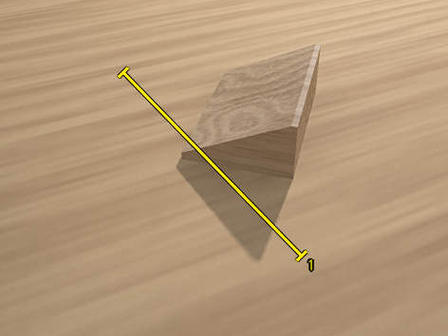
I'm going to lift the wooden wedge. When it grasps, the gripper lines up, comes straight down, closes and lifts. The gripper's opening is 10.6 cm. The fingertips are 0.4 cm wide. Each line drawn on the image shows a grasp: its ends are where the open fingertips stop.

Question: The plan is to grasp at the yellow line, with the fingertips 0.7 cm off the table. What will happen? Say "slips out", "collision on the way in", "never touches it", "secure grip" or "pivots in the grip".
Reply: never touches it
